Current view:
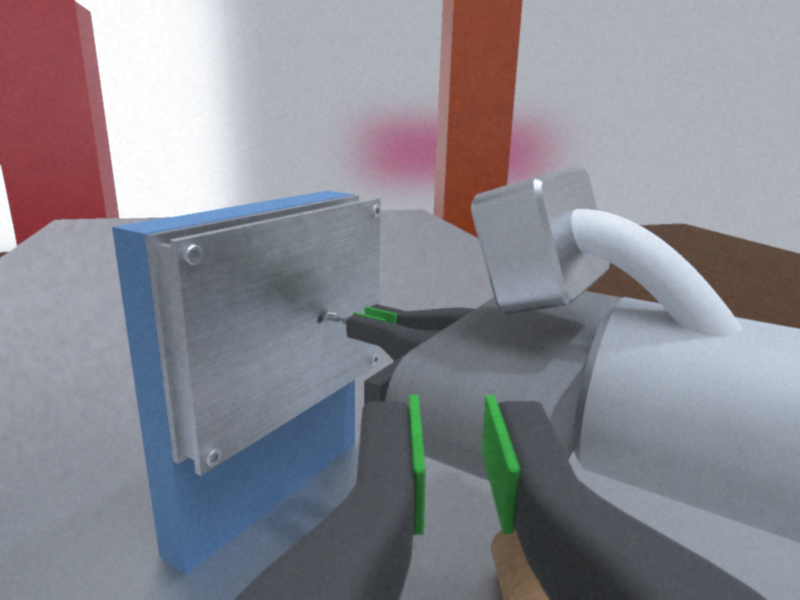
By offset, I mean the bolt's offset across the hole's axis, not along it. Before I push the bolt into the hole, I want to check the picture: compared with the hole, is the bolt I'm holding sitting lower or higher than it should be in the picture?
higher

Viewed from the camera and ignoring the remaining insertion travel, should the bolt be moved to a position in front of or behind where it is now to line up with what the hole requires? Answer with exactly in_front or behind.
in_front

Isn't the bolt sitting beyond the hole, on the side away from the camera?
Yes

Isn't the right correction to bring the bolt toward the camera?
Yes
